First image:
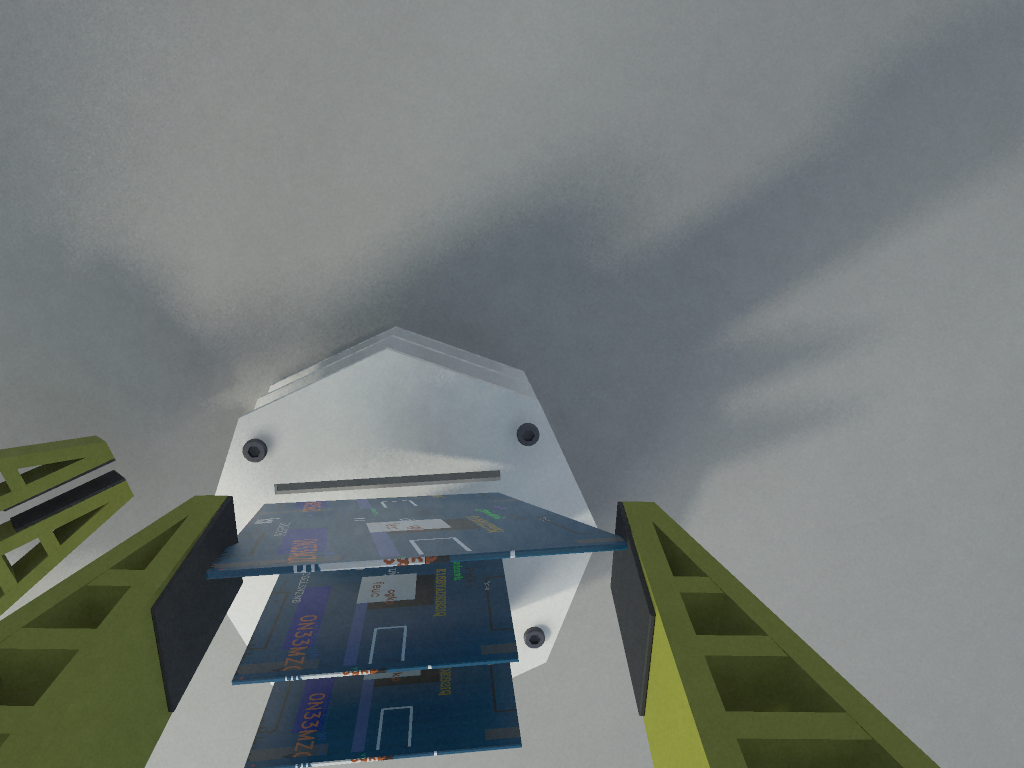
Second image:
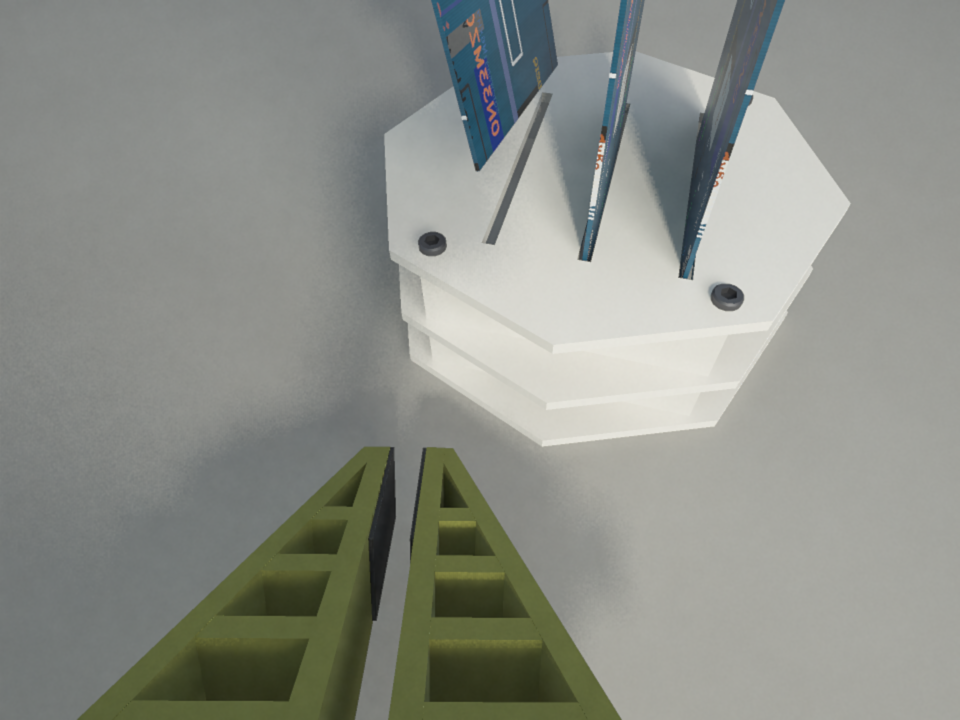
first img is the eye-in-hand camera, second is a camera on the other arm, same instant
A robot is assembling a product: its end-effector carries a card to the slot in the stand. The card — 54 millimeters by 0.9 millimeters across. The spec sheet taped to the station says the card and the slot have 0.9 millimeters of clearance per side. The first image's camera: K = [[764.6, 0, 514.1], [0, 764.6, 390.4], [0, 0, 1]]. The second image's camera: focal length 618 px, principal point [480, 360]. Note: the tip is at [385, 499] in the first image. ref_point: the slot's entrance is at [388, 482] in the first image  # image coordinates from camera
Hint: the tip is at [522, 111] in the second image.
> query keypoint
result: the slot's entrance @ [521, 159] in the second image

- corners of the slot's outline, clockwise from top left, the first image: [273, 484], [500, 470], [500, 480], [275, 494]
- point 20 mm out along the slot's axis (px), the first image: [382, 513]
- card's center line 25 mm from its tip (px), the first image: [394, 510]
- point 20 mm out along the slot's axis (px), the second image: [523, 74]
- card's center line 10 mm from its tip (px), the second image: [512, 61]
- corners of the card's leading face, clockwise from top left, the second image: [553, 68], [556, 67], [482, 168], [478, 168]
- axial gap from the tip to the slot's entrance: 11.8 mm
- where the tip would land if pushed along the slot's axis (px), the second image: [521, 159]
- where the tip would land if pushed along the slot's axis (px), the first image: [388, 482]

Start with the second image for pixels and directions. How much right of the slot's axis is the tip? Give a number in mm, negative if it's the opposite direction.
0.0

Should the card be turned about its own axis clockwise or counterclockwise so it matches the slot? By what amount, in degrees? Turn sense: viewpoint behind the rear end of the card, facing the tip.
counterclockwise, 3°

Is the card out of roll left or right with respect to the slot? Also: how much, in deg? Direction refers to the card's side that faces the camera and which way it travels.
left, 3°

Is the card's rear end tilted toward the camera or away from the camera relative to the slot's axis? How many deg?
away, 13°

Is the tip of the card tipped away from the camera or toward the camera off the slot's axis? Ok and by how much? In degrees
toward, 13°

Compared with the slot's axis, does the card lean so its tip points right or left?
right

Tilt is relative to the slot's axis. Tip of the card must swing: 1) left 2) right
1
